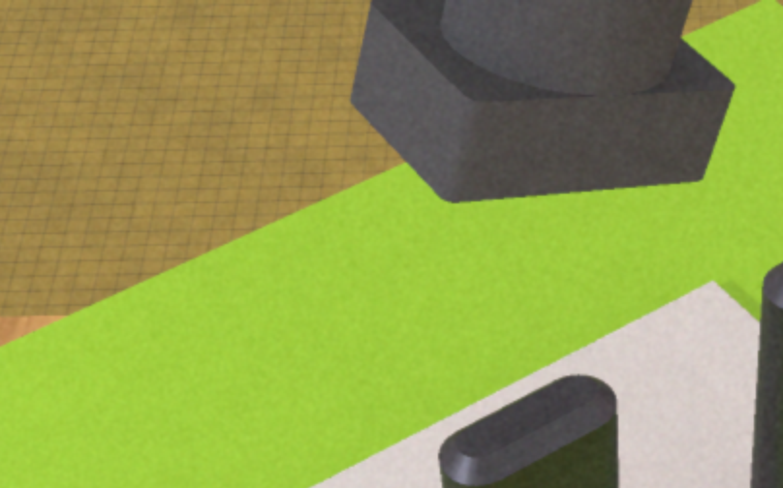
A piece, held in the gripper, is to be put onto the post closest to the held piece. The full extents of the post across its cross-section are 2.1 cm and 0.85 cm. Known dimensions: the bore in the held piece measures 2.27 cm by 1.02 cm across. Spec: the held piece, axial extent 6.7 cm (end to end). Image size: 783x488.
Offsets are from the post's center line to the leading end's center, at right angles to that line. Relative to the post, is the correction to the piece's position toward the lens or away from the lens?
Toward the lens

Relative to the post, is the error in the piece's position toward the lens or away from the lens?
Away from the lens

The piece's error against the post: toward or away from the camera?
Away

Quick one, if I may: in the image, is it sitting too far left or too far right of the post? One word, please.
right

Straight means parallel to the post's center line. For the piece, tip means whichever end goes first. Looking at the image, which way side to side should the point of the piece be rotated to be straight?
Right

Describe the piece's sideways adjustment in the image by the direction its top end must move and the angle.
Left, 18°

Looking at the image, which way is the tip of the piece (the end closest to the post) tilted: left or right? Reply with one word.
left

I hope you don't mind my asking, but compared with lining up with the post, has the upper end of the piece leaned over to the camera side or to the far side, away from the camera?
Far side

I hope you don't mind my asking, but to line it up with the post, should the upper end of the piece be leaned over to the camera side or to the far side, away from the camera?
Camera side

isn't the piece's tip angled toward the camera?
yes

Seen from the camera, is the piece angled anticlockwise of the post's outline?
No
